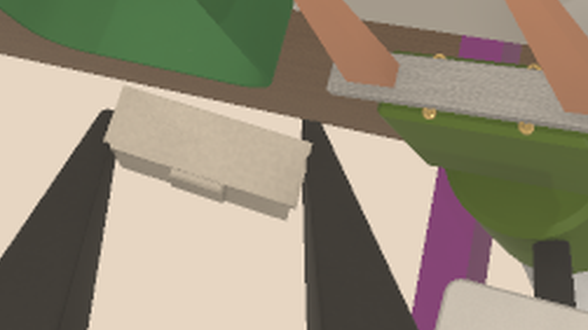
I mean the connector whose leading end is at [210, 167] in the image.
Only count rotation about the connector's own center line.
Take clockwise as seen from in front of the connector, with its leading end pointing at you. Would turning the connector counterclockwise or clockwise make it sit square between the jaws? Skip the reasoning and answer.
clockwise
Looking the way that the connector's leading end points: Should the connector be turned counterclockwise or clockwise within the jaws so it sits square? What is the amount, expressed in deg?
14 degrees counterclockwise
